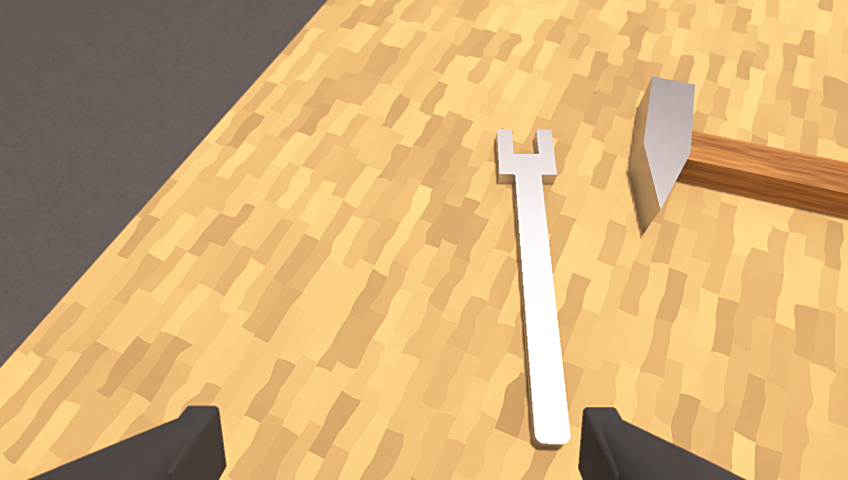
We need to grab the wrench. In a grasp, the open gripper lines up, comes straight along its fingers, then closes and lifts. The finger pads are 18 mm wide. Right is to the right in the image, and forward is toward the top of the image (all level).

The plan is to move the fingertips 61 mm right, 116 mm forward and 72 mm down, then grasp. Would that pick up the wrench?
No.

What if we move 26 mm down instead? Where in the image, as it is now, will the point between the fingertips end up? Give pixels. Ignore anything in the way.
(405, 450)

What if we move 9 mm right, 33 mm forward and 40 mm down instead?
(433, 361)

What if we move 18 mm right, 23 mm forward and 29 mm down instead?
(459, 380)

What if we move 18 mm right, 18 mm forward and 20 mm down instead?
(460, 387)
